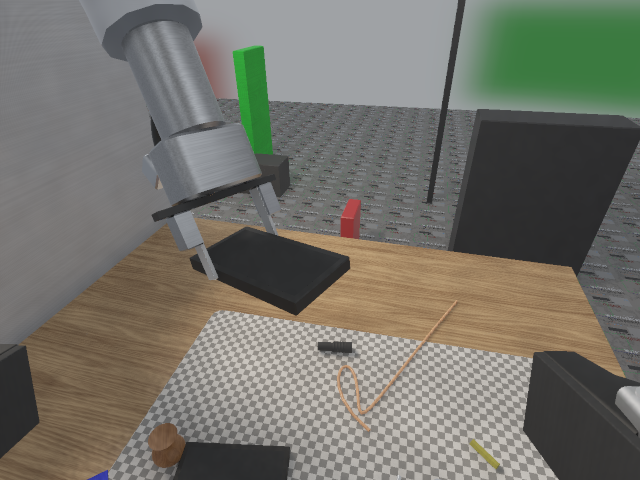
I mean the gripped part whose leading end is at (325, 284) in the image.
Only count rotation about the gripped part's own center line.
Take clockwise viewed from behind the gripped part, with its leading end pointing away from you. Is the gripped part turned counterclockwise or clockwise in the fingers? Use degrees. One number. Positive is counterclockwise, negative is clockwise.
-4
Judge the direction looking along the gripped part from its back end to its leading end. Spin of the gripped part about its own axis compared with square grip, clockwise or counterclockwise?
clockwise
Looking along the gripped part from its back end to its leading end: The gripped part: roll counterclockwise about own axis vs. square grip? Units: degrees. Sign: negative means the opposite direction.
-4
